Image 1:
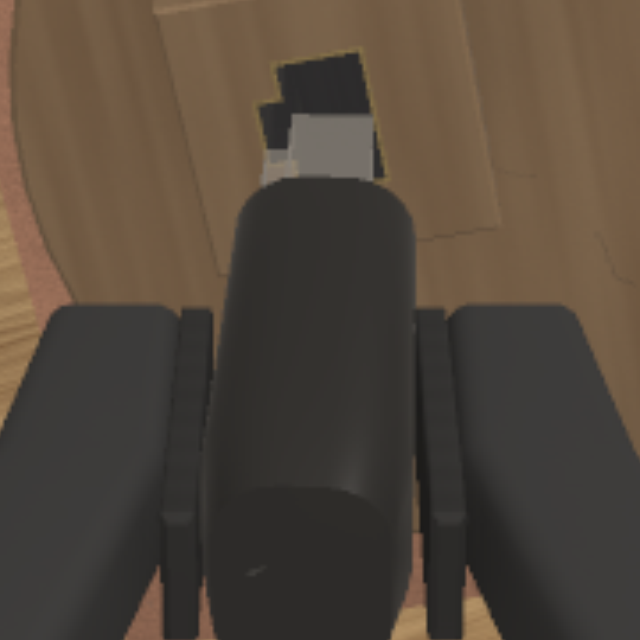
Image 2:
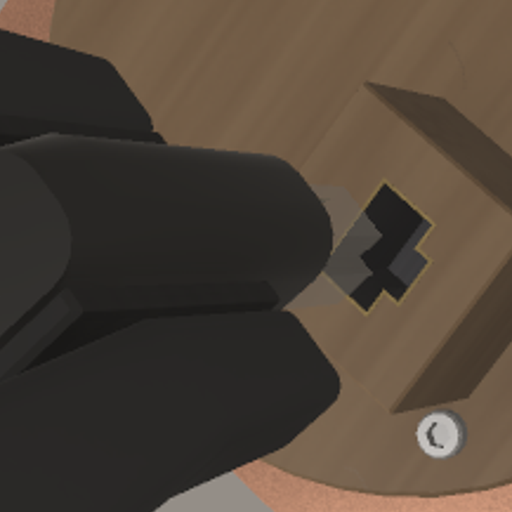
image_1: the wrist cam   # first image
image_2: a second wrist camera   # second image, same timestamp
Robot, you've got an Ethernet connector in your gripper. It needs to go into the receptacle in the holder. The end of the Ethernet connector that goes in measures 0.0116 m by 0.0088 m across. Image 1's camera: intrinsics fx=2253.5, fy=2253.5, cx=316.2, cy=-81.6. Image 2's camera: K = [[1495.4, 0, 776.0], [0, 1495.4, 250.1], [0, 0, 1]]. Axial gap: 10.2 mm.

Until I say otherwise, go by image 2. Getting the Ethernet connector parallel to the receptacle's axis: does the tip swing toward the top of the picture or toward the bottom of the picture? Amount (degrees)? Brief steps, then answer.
Tip at (324, 247)
30 mm back along its center line: (149, 250)
If it were straight, that would be at (131, 246)
The difference has a component of 4.2 px toward the bottom of the picture
At about 11.99 px/mm, that's 4.2 / 11.99 = 0.4 mm
Its rear end leans asin(0.4 / 30) = 1° that way, so its tip points toward the top of the picture
Answer: Down, 1°
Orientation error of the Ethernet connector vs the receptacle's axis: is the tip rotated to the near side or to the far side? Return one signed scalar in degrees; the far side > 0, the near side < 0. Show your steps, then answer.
If it were straight, the Ethernet connector would be seen about 31° from end-on
It's seen about 28° from end-on
Its rear end leans 31 - 28 = 3° to the near side, so its tip points to the far side
Answer: +3
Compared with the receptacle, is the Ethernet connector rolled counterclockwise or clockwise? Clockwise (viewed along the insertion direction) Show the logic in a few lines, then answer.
Across its tip, its midline runs from (298, 214) to (349, 280)
Matched to the receptacle, that would run from (293, 220) to (355, 274)
So it's rolled about 11° clockwise
Answer: Clockwise
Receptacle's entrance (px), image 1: (330, 122)
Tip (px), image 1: (333, 176)
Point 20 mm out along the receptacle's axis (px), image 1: (332, 237)
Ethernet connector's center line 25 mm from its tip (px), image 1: (319, 350)
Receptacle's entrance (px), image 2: (375, 247)
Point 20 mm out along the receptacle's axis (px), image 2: (271, 247)
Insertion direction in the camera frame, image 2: [0.24, 0.00, 0.97]
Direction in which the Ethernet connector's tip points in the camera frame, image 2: [0.19, -0.01, 0.98]
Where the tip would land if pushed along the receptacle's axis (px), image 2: (374, 247)
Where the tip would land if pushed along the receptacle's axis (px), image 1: (332, 121)
